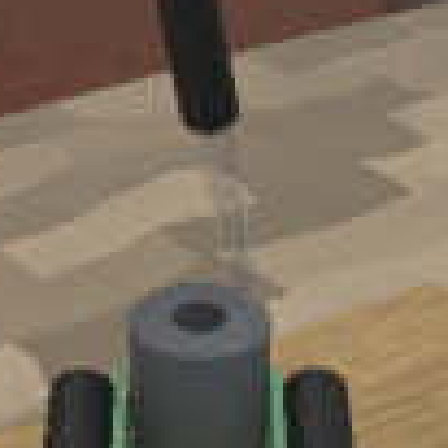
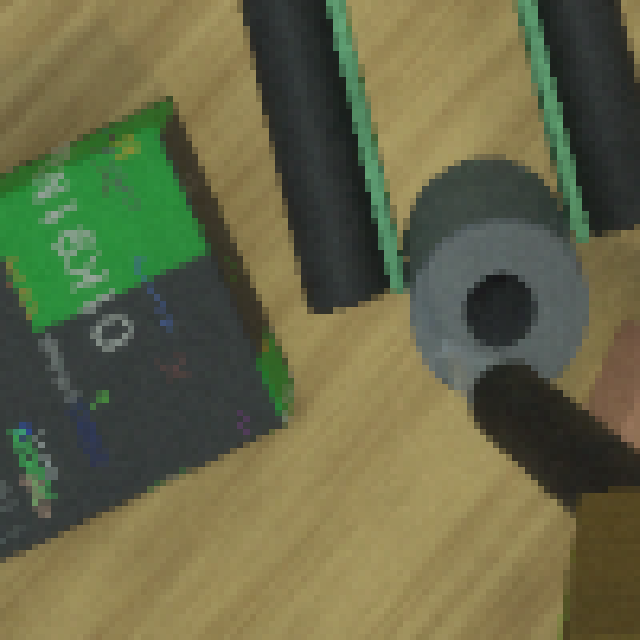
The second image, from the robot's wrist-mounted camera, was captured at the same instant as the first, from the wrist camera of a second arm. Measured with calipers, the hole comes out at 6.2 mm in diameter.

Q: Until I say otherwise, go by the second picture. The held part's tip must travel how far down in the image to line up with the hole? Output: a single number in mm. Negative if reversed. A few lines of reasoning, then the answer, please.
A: Tip at (442, 345), hole at (500, 310)
Gap along the axis ≈ 1.0 mm
Pushed straight in, it lands at (442, 342)
Its miss has a component of 30.4 px down in the image
Scale that way ≈ 12.14 px/mm
Offset = 30.4 / 12.14 = 2.5 mm
Final answer: -2.5

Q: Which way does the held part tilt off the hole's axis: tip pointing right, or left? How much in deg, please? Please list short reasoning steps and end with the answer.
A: Tip at (442, 345)
50 mm back along its center line: (606, 484)
If it were straight, that would be at (467, 548)
The difference has a component of 139.4 px right
At about 15.0 px/mm, that's 139.4 / 15.0 = 9.3 mm
Its back end leans asin(9.3 / 50) = 11° that way, so its tip points left
Final answer: left, 11°

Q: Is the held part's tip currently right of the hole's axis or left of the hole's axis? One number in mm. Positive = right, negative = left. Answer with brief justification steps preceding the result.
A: Tip at (442, 345), hole at (500, 310)
Gap along the axis ≈ 1.0 mm
Pushed straight in, it lands at (442, 342)
Its miss has a component of 57.7 px left
Scale that way ≈ 11.91 px/mm
Offset = 57.7 / 11.91 = 4.8 mm
Final answer: -4.8

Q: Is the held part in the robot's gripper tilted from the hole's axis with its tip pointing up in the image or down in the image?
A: down
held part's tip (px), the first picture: (249, 302)
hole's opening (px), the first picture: (199, 316)
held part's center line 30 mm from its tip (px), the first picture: (196, 46)
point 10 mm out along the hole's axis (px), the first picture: (200, 234)
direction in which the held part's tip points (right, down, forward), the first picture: [0.17, 0.81, 0.56]
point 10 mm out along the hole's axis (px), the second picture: (506, 341)
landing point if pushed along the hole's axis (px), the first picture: (249, 310)
